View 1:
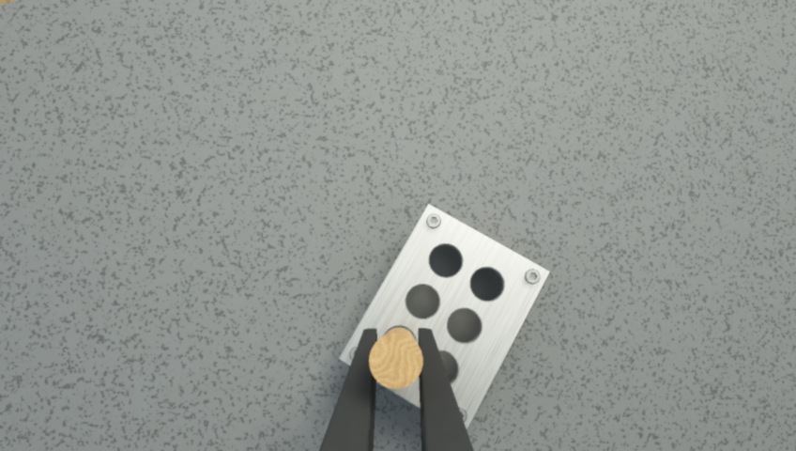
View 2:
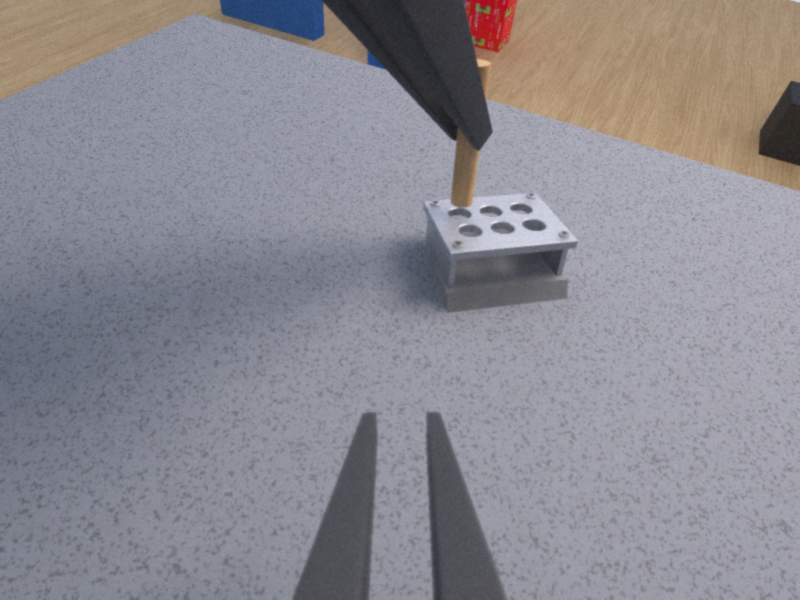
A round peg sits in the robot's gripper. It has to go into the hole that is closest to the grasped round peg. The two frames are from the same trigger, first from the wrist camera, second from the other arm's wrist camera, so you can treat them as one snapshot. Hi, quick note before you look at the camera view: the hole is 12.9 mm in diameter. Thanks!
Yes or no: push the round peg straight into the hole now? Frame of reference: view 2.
Yes. It's lined up and straight, so push it straight in.
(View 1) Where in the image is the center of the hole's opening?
(399, 343)
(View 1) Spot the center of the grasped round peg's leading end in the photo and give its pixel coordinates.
(398, 344)
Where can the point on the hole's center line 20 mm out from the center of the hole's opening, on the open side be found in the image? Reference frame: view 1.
(398, 346)
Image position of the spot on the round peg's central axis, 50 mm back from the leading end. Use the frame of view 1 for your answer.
(397, 353)
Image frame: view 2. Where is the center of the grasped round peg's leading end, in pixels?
(461, 202)
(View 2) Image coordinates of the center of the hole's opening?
(459, 213)
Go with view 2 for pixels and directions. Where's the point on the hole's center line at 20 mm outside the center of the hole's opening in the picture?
(463, 180)
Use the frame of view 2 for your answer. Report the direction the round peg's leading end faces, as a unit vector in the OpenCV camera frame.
[-0.03, 0.78, 0.62]
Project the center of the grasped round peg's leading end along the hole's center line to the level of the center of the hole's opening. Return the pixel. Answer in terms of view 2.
(460, 213)
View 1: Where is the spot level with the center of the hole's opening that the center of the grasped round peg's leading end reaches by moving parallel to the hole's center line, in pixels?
(399, 343)
